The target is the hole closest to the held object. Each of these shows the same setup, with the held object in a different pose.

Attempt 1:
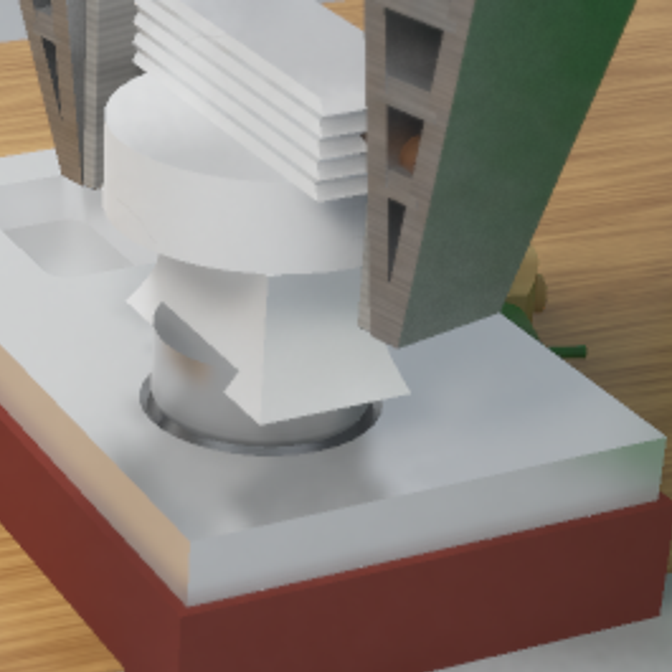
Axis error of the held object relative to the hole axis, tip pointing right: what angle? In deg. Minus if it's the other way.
0.0
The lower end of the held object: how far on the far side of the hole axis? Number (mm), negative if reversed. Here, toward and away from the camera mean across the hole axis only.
-0.1
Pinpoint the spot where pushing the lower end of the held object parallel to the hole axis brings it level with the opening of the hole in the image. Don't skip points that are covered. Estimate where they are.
(260, 398)
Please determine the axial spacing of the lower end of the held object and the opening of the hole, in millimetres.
0.2

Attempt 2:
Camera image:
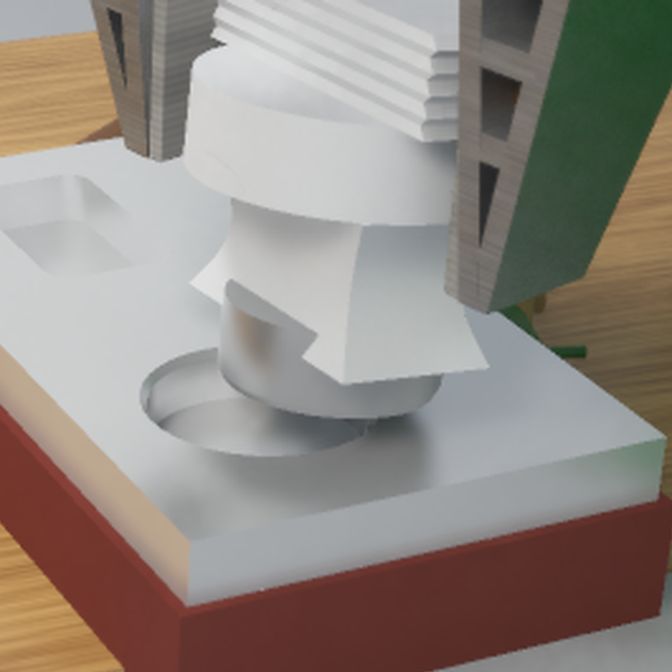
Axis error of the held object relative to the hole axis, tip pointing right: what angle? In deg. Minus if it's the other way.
-3.0
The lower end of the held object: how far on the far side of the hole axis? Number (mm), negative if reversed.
-2.6
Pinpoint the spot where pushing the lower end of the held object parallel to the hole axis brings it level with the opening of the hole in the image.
(325, 411)
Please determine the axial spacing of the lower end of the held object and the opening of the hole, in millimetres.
4.3

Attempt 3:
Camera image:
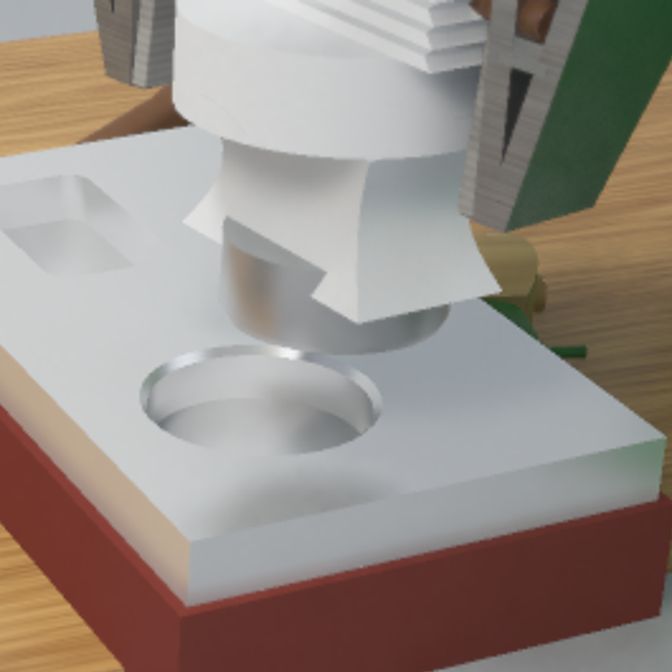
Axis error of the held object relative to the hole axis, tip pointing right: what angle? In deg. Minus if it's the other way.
-0.1
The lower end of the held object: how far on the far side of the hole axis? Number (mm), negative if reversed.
-5.4
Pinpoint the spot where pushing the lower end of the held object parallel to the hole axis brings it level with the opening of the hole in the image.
(325, 423)
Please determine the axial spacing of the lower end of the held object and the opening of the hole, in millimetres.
14.3

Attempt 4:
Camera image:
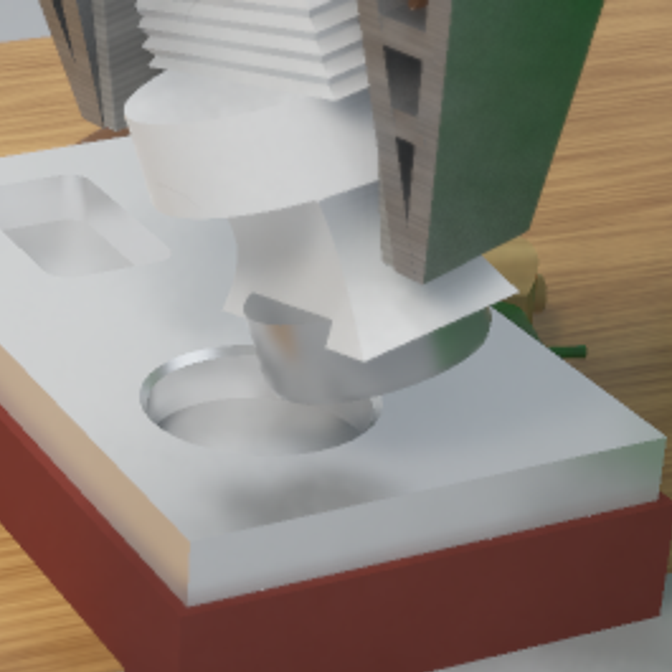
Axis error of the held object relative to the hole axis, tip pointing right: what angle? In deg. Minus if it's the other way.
18.9
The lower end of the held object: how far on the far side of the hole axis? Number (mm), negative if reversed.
-11.4
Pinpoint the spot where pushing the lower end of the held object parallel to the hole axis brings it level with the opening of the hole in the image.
(372, 450)
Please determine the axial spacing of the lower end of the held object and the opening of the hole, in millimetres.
11.9

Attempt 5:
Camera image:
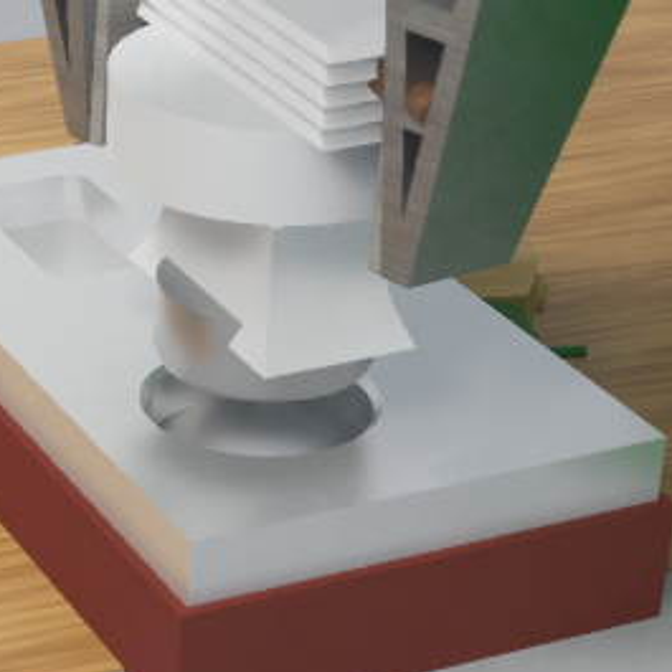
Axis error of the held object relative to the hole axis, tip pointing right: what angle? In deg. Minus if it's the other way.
-0.1
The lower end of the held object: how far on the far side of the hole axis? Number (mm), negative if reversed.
0.3
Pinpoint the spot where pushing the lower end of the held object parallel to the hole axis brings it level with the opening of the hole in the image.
(261, 397)
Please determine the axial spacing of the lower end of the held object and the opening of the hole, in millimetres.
5.9

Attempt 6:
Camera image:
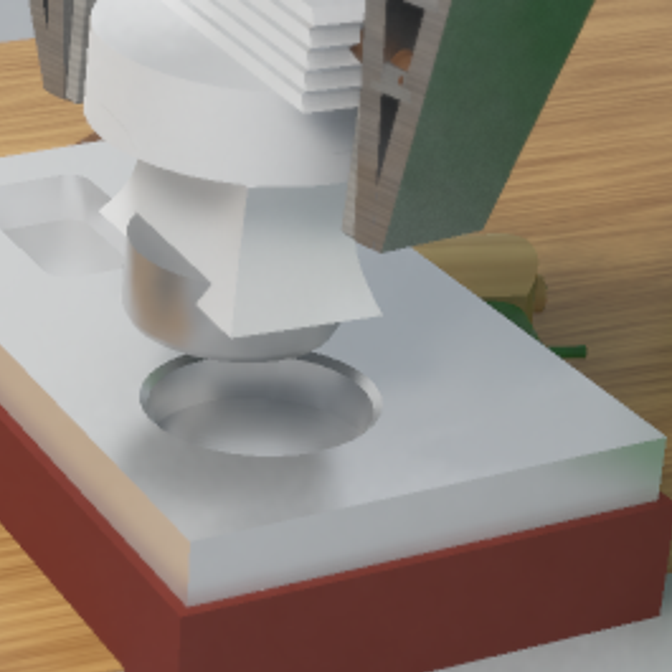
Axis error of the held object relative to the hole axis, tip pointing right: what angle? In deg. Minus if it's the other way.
-3.3
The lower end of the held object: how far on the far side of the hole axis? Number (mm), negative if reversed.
3.4
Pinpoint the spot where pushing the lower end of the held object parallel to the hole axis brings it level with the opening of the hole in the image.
(226, 383)
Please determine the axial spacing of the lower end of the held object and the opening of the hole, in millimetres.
9.2

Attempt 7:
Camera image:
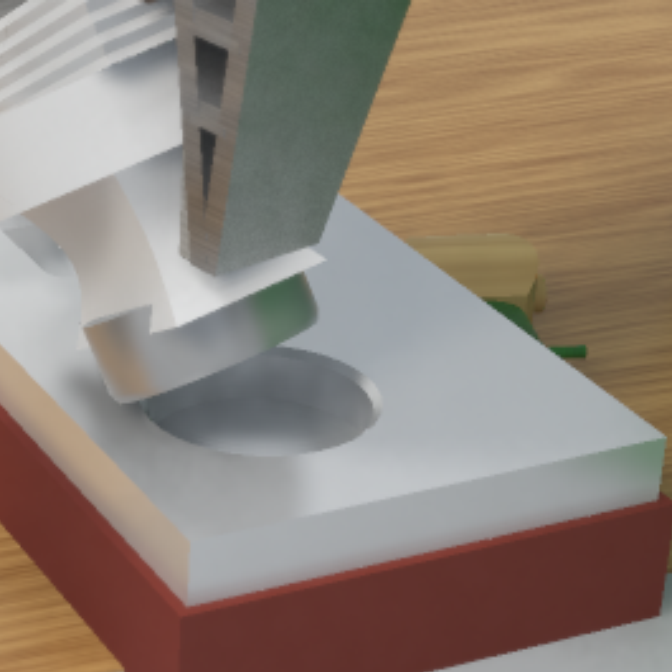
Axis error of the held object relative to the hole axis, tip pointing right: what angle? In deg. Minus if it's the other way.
25.0
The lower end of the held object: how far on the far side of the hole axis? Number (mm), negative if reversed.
-4.3
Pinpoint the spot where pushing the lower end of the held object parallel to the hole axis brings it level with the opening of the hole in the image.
(215, 413)
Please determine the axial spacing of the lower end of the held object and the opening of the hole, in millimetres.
6.7

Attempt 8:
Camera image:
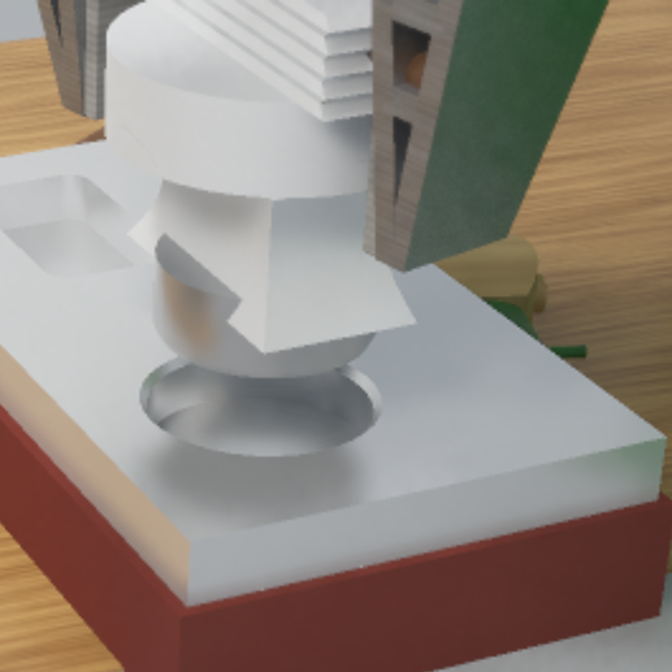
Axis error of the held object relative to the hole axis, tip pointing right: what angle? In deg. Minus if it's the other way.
0.0
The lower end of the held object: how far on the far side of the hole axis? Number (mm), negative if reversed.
0.0
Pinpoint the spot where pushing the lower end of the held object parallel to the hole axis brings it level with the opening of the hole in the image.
(260, 398)
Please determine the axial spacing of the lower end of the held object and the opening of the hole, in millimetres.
8.9
